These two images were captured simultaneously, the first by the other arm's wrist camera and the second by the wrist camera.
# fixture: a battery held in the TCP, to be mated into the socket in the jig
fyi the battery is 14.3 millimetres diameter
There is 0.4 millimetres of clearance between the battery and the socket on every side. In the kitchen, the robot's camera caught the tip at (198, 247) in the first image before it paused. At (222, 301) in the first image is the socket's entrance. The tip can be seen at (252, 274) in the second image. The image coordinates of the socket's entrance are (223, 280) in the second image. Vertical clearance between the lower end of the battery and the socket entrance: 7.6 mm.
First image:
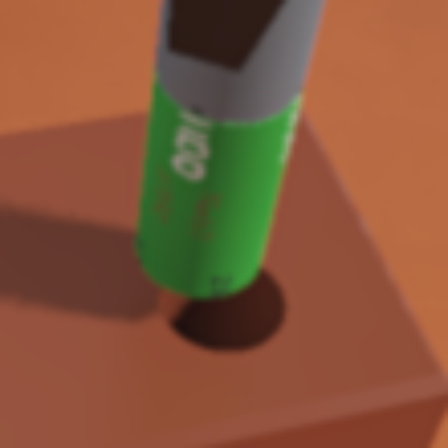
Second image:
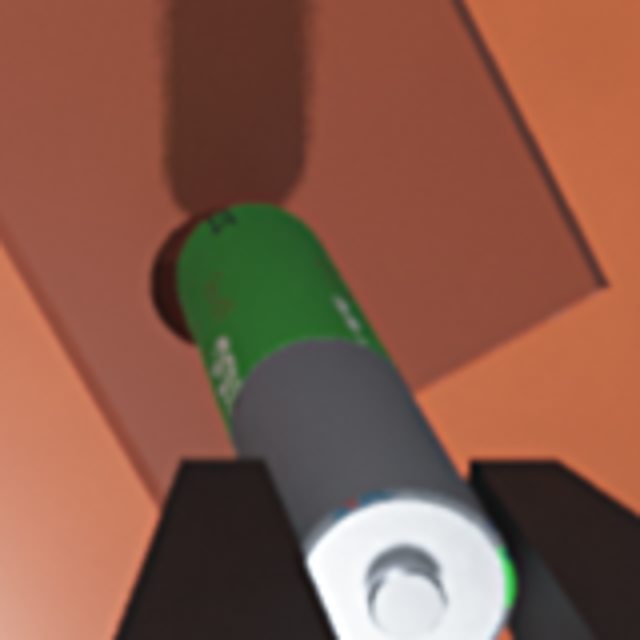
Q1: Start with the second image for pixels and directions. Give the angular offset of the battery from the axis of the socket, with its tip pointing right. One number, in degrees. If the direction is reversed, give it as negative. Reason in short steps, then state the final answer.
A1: Tip at (252, 274)
50 mm back along its center line: (402, 594)
If it were straight, that would be at (472, 589)
The difference has a component of 67.8 px left
At about 15.31 px/mm, that's 67.8 / 15.31 = 4.4 mm
Its rear end leans asin(4.4 / 50) = 5° that way, so its tip points right
=> 5

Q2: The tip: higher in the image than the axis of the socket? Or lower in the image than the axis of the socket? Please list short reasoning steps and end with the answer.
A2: Tip at (252, 274), socket at (223, 280)
Gap along the axis ≈ 7.6 mm
Pushed straight in, it lands at (230, 243)
Its miss has a component of 36.8 px up in the image
Scale that way ≈ 9.55 px/mm
Offset = 36.8 / 9.55 = 3.9 mm
=> higher
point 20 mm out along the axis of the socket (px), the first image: (247, 179)
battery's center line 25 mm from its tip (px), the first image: (225, 91)
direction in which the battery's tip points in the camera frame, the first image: [-0.06, 0.52, 0.85]
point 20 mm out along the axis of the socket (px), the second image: (284, 373)
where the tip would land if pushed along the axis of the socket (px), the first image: (190, 291)

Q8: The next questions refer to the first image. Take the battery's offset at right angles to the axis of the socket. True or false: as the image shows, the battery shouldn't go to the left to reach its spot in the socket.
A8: True

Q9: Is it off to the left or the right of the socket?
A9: left
